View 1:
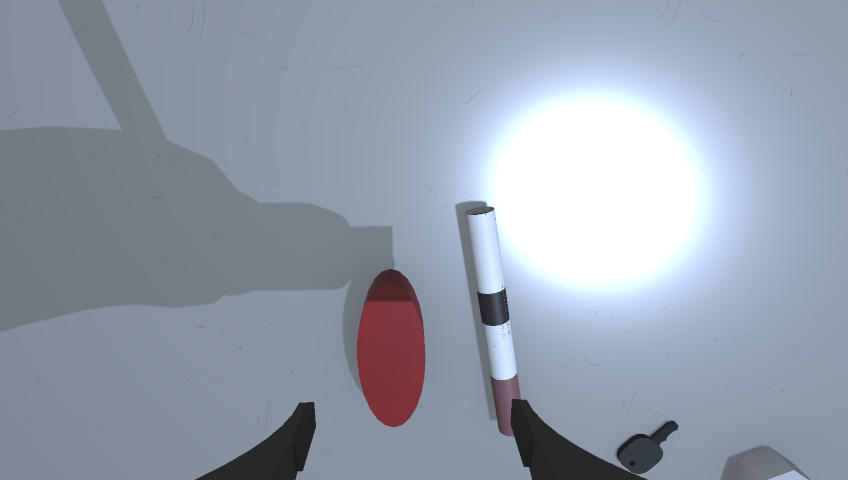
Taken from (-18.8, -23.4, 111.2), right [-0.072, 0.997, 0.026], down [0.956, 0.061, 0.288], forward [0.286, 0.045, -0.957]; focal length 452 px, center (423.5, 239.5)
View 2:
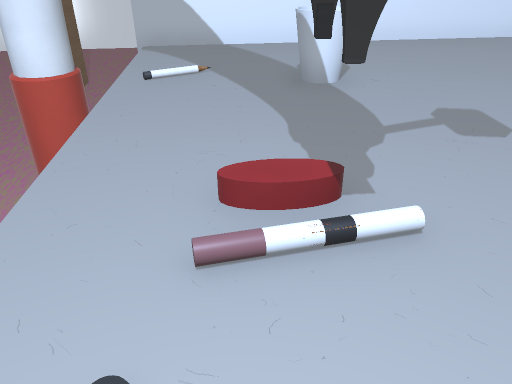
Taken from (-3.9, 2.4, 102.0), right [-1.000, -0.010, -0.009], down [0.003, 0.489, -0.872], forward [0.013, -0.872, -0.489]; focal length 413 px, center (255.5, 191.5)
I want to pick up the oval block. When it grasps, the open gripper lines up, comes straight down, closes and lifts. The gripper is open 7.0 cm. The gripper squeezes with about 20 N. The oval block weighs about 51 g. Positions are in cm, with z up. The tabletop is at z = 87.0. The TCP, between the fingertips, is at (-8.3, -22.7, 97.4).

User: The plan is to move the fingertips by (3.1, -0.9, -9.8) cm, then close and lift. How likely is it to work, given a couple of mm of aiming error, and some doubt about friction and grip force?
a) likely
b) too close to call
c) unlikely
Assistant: a

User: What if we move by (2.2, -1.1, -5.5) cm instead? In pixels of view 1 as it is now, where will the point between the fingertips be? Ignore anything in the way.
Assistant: (387, 375)

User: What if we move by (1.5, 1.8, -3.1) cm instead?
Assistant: (452, 396)

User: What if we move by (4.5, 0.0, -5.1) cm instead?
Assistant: (407, 422)

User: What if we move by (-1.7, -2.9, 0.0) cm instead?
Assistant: (331, 367)

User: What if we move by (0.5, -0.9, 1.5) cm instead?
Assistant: (385, 454)

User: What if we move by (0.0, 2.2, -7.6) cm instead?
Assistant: (454, 319)

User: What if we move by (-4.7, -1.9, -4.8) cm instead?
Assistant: (376, 245)

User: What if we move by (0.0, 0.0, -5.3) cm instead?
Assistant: (413, 339)
